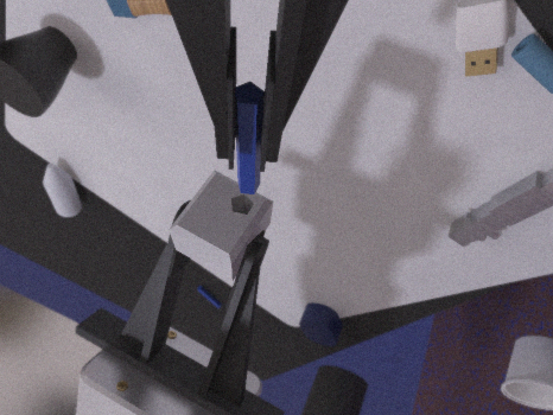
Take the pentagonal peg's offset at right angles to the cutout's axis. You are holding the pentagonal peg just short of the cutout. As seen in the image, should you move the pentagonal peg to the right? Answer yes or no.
No
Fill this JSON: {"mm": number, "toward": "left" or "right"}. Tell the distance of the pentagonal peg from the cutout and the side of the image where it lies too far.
{"mm": 2, "toward": "right"}
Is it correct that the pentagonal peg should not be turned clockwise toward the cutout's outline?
No
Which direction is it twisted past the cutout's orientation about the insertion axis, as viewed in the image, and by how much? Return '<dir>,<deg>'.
counterclockwise,6.7
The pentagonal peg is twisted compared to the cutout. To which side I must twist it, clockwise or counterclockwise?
Clockwise
